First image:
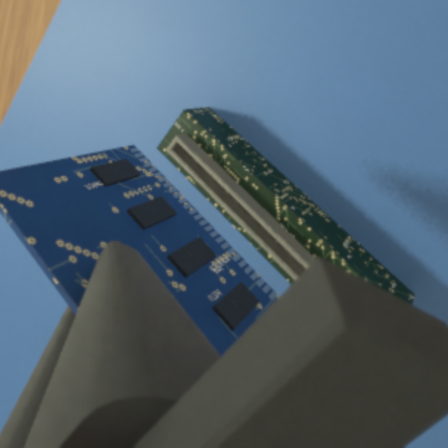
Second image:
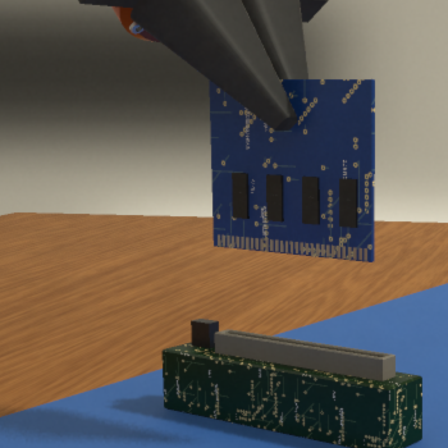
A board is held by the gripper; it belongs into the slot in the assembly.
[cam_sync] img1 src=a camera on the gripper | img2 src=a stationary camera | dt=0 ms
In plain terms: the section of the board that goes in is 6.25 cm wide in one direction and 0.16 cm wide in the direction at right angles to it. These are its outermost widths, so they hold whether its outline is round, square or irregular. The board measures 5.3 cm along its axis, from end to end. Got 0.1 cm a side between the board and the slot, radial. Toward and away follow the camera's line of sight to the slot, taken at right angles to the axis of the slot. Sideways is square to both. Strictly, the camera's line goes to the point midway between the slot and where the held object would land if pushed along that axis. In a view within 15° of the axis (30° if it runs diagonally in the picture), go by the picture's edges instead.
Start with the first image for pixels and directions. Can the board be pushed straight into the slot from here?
Not yet. Shift the board 2 mm down in the image and 5 mm away from the camera. Then guide it straight in.
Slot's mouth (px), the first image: (242, 214)
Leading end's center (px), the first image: (208, 225)
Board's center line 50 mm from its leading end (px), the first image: (82, 297)
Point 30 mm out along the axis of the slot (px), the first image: (197, 240)
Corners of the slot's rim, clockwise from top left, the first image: (176, 142), (326, 290), (318, 298), (171, 149)
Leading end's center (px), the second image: (290, 253)
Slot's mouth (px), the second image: (301, 342)
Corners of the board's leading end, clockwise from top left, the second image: (216, 246), (219, 246), (371, 261), (368, 262)
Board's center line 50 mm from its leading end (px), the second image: (288, 89)
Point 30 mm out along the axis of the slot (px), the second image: (299, 249)
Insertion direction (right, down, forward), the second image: [0.00, 0.98, 0.20]
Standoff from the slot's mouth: 29 mm
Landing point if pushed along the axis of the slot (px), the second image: (291, 345)
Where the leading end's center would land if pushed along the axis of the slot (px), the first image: (251, 202)
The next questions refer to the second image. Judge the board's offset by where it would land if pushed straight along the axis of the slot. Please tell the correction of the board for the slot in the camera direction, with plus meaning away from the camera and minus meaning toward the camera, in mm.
+4 mm
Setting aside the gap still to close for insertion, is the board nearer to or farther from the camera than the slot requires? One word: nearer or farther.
nearer
